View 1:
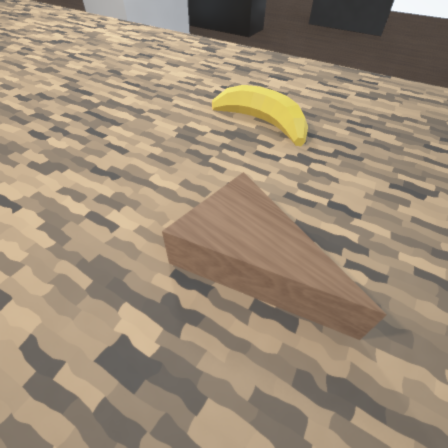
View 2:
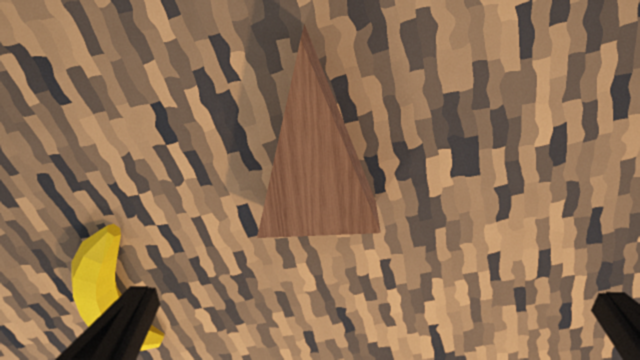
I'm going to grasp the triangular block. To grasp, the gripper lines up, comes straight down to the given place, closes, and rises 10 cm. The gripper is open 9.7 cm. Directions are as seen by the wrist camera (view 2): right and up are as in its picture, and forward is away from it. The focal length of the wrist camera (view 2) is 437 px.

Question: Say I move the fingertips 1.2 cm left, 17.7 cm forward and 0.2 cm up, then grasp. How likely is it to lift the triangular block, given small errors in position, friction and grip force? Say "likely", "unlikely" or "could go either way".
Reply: could go either way

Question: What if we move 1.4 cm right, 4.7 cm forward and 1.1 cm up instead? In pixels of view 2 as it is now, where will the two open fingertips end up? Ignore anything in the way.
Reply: [252, 224] and [547, 227]

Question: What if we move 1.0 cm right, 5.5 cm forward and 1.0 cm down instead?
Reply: [243, 283] and [522, 287]
